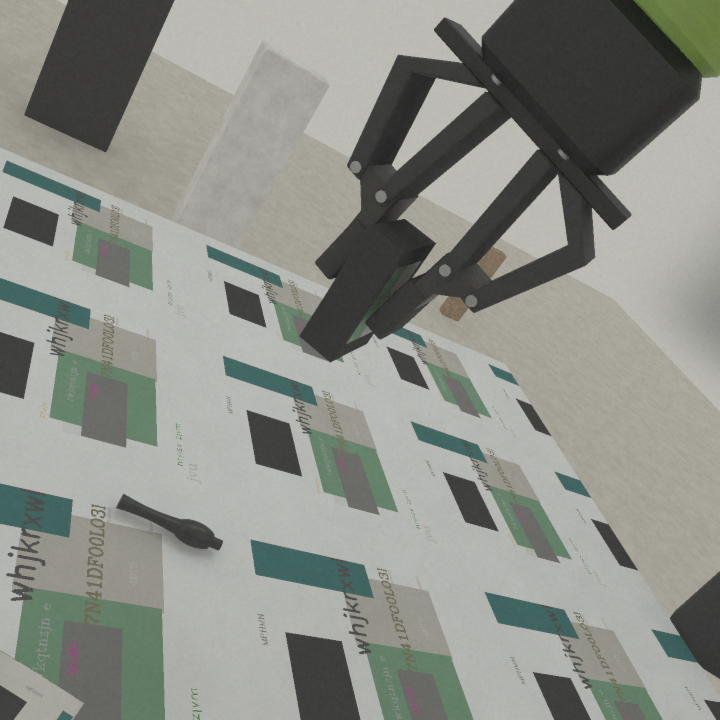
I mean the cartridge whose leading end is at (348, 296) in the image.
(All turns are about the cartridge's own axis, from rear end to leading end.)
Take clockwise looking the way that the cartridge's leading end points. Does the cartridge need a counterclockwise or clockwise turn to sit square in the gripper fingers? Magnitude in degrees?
Counterclockwise, 11°
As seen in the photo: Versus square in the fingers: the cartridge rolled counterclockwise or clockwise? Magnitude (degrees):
Counterclockwise, 11°
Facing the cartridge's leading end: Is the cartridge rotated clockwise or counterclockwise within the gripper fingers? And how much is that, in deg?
Counterclockwise, 11°
